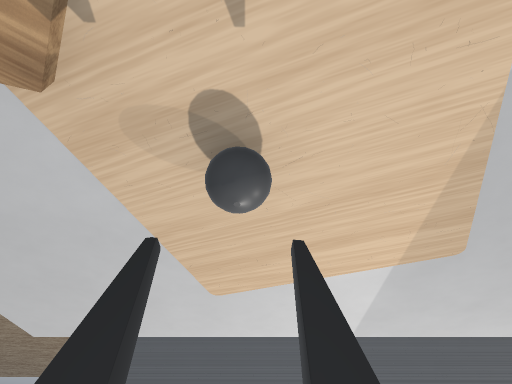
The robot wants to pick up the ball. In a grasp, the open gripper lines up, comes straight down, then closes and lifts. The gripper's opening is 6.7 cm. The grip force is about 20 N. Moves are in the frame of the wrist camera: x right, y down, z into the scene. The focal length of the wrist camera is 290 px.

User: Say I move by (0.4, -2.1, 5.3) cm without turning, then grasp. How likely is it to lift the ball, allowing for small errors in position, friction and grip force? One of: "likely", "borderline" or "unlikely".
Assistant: borderline

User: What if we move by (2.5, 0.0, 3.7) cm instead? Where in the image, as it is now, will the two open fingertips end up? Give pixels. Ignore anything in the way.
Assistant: (218, 232) and (324, 234)

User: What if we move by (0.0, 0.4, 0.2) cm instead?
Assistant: (160, 248) and (291, 251)
